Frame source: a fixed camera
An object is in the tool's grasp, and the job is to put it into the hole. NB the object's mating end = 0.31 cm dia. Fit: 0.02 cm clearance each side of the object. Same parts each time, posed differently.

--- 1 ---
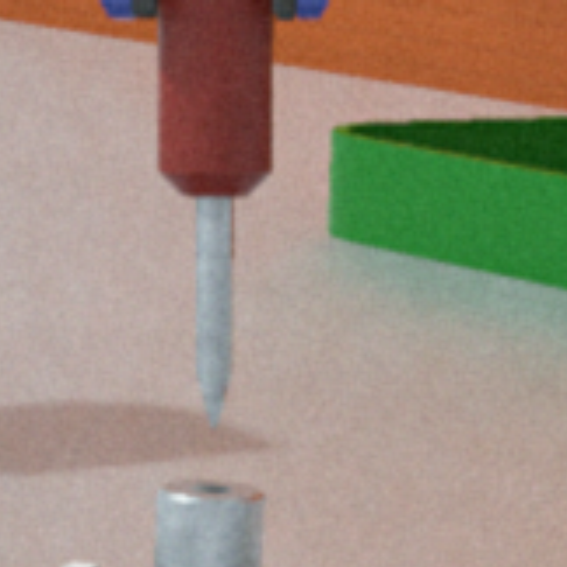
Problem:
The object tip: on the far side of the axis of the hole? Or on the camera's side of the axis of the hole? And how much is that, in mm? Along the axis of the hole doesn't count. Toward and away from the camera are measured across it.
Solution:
far side, 1.1 mm
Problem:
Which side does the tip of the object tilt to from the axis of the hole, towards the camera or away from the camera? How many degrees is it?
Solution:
towards, 5 degrees
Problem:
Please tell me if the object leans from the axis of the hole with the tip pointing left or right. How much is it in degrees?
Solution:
right, 2 degrees
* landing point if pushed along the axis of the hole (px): (211, 486)

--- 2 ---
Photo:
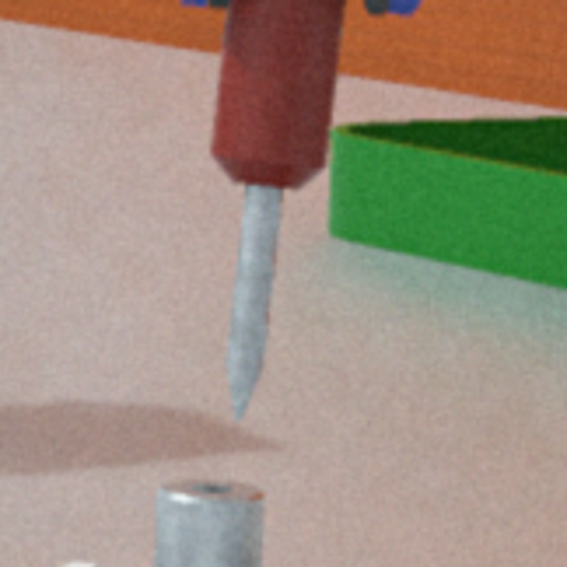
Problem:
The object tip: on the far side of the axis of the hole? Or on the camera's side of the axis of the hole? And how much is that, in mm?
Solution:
camera's side, 6.1 mm
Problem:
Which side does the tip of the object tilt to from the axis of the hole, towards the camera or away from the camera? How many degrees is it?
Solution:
towards, 6 degrees
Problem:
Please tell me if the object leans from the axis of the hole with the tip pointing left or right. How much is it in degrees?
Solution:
left, 4 degrees
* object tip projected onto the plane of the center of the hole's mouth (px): (234, 503)
